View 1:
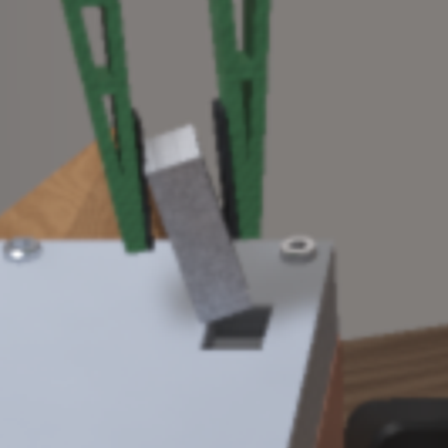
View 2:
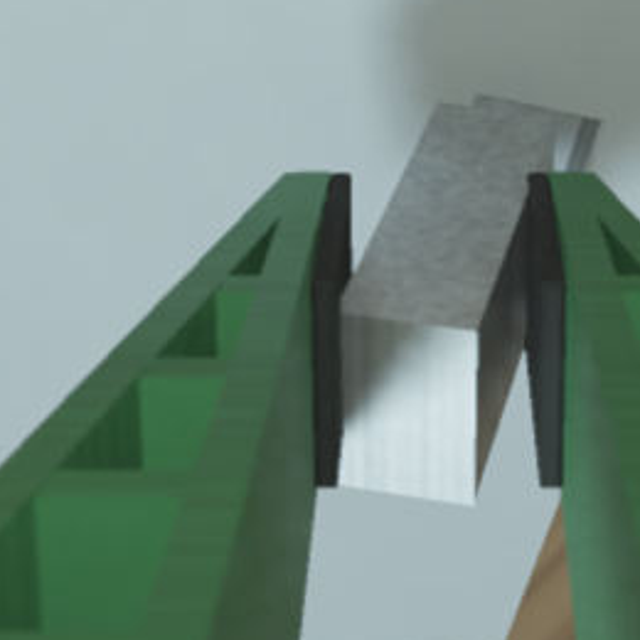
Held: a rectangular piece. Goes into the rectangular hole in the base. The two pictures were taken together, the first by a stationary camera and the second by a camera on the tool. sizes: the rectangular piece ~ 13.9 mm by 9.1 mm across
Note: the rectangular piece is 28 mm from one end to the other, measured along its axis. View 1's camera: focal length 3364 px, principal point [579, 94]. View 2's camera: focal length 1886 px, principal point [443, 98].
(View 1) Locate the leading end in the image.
[222, 298]
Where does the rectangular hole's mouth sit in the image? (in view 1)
[236, 327]
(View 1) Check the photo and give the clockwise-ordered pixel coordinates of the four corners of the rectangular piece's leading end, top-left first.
[191, 290], [243, 273], [252, 307], [199, 325]
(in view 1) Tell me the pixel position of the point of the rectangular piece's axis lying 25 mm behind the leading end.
[175, 166]
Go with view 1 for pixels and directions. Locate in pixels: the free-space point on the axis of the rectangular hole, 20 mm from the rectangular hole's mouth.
[229, 219]
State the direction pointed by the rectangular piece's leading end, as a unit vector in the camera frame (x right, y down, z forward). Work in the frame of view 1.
[0.26, 0.88, 0.40]
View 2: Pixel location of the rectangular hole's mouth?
[515, 186]
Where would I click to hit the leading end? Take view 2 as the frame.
[494, 187]
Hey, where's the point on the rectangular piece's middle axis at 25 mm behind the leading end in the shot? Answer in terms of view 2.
[417, 380]
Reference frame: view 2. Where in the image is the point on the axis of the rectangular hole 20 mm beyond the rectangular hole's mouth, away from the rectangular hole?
[528, 348]
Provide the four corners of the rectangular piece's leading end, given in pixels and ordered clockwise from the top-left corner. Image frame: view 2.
[437, 102], [555, 115], [549, 271], [436, 256]
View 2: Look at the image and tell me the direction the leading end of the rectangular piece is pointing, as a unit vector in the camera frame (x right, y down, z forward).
[0.22, -0.46, 0.86]
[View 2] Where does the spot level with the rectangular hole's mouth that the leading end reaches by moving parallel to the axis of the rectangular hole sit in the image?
[492, 157]
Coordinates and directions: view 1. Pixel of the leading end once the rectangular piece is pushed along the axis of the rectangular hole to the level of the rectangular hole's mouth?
[223, 320]
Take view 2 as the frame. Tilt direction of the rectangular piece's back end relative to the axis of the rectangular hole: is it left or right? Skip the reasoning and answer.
Left
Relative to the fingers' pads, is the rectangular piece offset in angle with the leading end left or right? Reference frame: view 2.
Right
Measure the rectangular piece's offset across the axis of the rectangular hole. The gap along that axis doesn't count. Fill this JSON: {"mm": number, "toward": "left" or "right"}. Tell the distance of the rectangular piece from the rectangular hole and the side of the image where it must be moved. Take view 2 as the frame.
{"mm": 1.7, "toward": "right"}
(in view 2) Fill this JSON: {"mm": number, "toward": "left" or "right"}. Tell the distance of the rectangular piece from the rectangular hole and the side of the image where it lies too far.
{"mm": 1.7, "toward": "left"}
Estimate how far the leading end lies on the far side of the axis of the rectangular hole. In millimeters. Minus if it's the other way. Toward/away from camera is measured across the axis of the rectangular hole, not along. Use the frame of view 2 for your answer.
-2.9
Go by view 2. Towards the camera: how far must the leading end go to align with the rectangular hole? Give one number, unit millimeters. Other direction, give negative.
-2.9
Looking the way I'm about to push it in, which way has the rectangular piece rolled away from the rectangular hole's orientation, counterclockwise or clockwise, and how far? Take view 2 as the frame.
Counterclockwise, 14.2°.
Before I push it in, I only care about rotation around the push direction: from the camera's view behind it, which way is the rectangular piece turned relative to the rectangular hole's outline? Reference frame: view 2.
Counterclockwise
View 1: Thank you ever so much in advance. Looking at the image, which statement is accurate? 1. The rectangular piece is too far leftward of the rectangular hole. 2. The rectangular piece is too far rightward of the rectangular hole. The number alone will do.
1
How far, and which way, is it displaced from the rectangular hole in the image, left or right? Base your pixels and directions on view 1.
2.1 mm left
